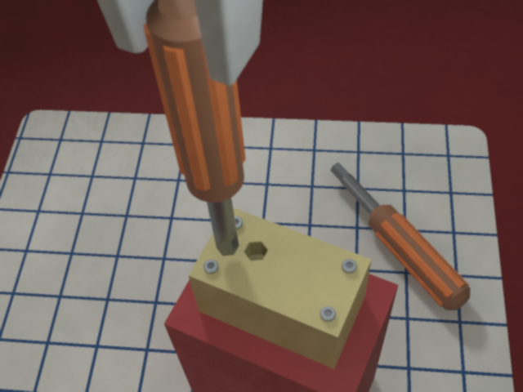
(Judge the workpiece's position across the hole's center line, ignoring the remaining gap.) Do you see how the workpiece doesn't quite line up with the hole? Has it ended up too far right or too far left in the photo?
It's ended up too far left.
